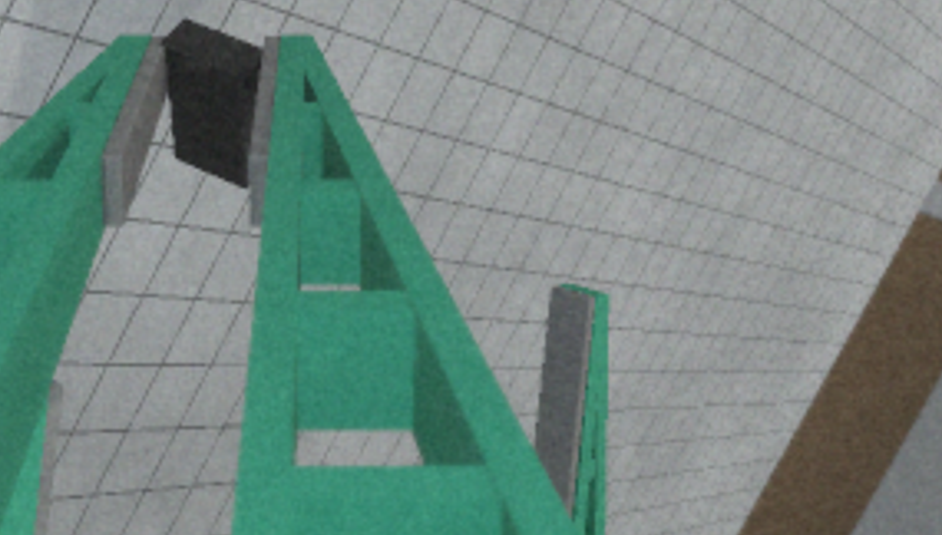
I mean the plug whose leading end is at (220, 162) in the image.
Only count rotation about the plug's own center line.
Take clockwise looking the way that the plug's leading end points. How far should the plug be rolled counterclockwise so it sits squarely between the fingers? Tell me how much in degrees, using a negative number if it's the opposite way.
30
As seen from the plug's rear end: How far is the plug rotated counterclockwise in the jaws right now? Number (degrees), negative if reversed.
-30
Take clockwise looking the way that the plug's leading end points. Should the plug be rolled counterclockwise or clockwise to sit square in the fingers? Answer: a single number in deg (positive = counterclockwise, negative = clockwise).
30
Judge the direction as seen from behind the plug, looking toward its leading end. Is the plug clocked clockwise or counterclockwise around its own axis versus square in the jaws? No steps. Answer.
clockwise
